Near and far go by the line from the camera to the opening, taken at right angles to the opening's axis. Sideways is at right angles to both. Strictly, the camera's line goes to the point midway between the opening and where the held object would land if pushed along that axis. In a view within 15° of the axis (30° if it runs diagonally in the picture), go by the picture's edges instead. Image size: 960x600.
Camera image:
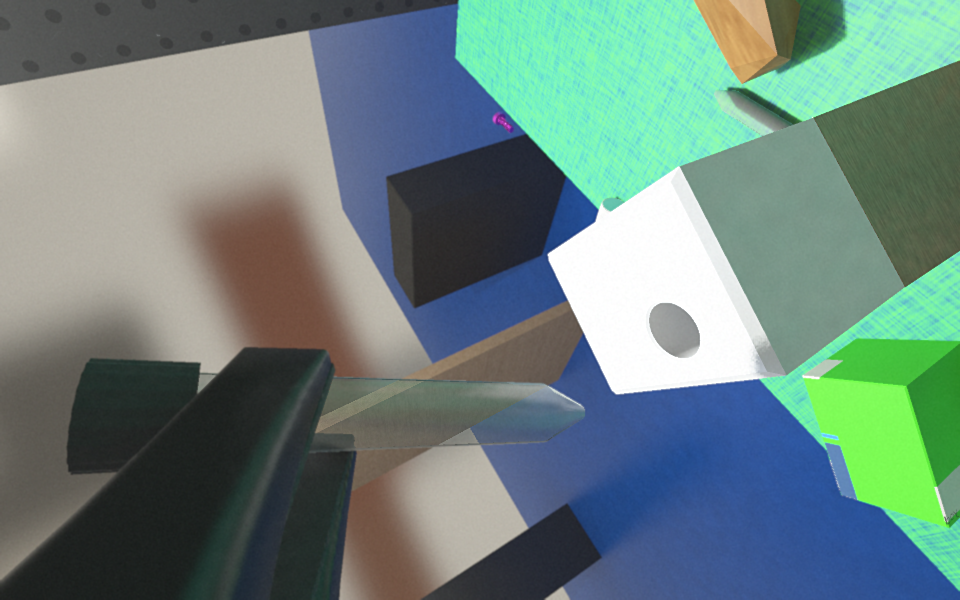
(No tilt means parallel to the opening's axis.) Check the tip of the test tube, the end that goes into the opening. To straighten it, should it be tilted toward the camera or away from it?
Toward the camera
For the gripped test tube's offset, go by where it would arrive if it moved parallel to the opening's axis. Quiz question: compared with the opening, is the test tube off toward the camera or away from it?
Toward it
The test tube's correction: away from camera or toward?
Away from the camera.
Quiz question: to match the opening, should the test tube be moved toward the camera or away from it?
Away from it
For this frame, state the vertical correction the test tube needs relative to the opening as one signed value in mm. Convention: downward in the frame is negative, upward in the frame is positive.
+4.7 mm
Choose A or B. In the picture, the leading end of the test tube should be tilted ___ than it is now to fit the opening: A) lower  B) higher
B
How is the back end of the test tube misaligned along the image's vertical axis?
Tilted up
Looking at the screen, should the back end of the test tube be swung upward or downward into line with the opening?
downward
